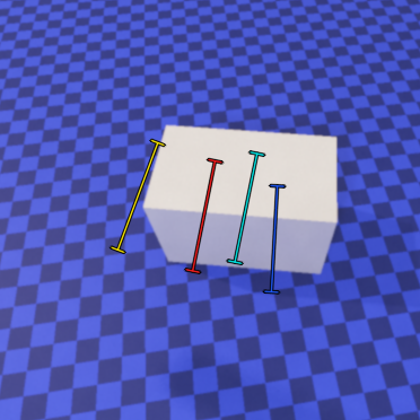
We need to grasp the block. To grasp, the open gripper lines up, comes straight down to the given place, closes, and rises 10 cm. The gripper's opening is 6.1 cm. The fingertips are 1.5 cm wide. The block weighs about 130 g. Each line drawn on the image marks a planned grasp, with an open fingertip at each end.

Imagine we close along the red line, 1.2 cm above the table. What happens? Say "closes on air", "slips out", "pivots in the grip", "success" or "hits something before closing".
success
